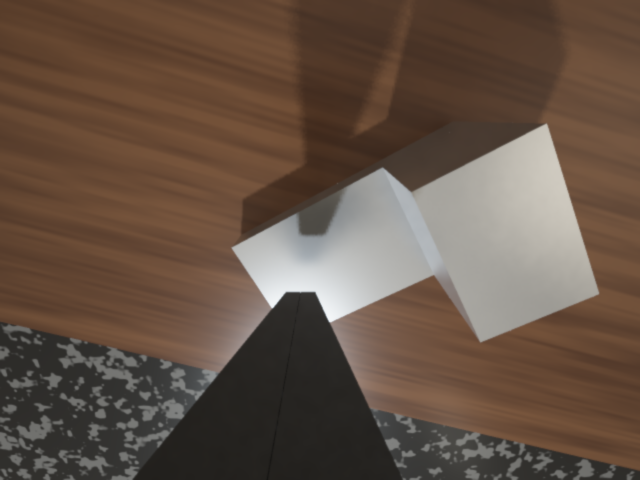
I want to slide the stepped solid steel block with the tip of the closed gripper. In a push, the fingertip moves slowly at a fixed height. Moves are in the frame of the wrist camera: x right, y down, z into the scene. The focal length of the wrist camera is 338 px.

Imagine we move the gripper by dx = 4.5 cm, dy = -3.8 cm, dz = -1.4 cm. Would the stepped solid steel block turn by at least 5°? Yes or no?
Yes

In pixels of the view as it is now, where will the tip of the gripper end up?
[434, 194]

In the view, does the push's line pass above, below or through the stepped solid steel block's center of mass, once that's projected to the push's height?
Above it

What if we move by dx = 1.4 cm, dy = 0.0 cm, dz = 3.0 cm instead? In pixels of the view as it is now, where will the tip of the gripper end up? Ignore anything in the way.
[334, 288]

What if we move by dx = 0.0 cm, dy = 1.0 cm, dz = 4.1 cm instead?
[305, 305]
